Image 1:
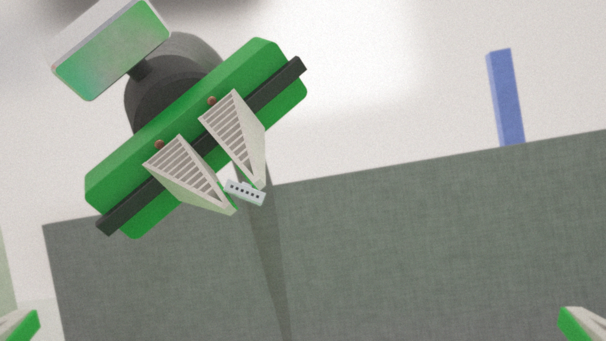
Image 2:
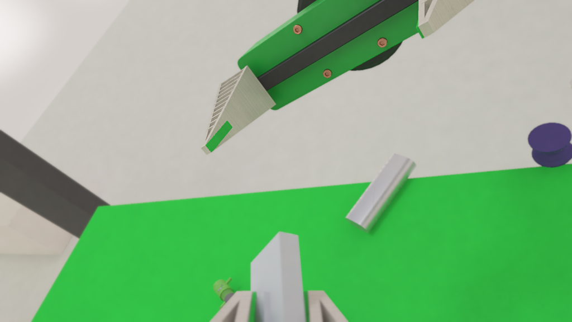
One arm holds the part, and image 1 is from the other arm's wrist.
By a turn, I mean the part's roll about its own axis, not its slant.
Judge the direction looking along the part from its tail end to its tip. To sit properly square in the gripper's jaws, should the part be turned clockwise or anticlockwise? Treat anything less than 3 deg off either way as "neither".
Anticlockwise
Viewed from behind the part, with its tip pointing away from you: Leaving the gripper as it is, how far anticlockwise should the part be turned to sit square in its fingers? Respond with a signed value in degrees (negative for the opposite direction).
28
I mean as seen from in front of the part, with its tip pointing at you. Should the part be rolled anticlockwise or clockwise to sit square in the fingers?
Clockwise
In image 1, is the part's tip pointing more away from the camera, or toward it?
Toward
